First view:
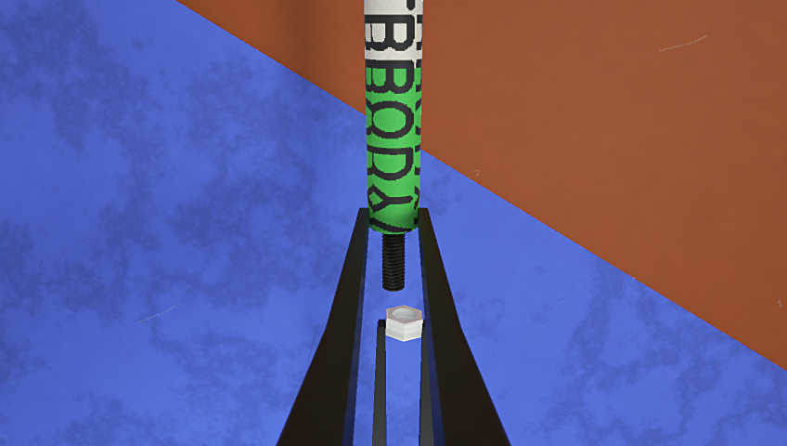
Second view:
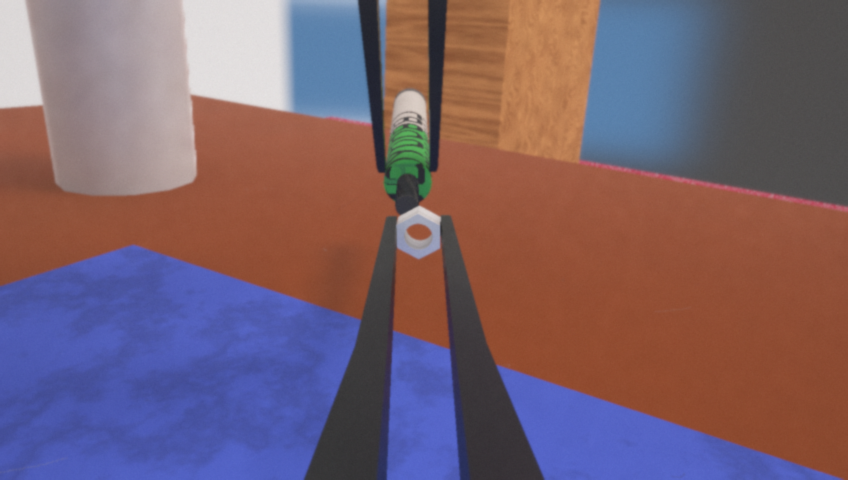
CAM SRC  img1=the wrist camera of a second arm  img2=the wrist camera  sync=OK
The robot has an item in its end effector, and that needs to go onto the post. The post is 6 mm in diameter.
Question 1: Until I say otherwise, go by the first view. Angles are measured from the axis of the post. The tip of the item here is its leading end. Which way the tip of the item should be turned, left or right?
It should be turned to the left.
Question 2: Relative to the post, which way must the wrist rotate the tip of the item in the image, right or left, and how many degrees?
Left, 4 degrees
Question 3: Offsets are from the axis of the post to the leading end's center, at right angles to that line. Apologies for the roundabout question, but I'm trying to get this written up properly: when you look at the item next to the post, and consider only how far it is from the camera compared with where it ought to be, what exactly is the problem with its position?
It's too far from the camera
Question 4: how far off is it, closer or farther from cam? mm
farther, 2 mm
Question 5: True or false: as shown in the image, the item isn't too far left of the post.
True
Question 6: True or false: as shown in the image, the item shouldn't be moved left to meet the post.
False
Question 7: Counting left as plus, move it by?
3 mm
